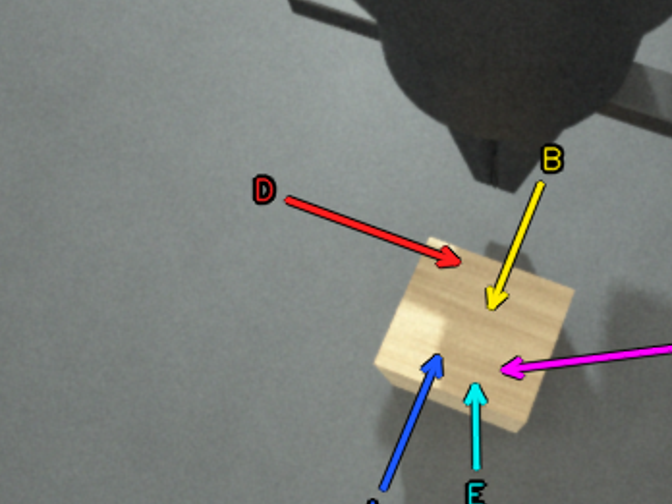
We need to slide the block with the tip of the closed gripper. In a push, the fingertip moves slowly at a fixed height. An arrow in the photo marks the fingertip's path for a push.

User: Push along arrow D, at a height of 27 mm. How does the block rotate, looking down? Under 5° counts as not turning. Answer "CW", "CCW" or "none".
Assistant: CW
